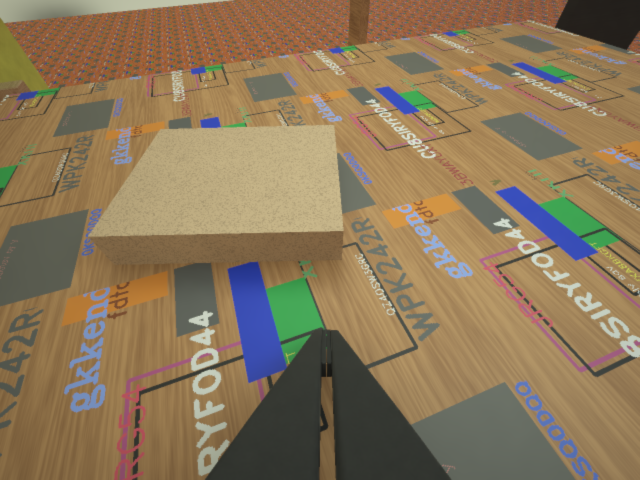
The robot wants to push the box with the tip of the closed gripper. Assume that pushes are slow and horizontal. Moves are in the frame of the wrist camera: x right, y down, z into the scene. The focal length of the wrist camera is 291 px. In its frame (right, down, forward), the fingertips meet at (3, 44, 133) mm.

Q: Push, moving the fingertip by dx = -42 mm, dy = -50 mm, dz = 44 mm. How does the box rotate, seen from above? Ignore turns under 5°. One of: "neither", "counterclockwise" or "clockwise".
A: neither
